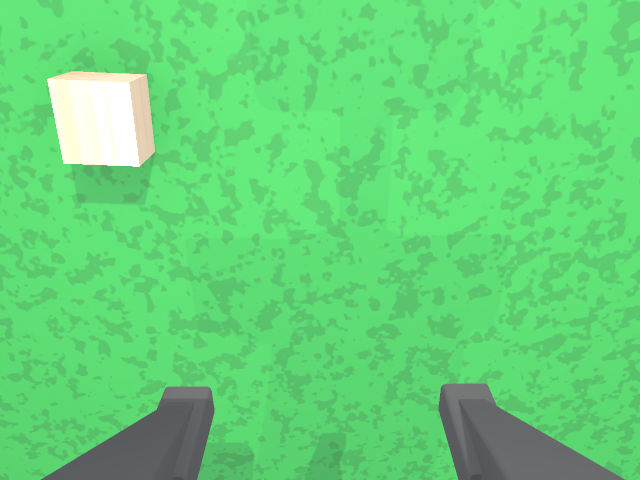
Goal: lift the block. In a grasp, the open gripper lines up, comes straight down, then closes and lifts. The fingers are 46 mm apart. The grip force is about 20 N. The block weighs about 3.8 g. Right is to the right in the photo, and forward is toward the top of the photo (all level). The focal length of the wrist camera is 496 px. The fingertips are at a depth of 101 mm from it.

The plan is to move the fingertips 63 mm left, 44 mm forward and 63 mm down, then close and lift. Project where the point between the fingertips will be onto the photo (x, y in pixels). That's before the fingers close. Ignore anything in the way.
(99, 112)

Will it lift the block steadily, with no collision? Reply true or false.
true

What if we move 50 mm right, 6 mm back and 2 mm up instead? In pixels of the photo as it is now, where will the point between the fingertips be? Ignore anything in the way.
(568, 427)

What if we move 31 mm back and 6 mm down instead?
(325, 478)

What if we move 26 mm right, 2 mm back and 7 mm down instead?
(445, 379)
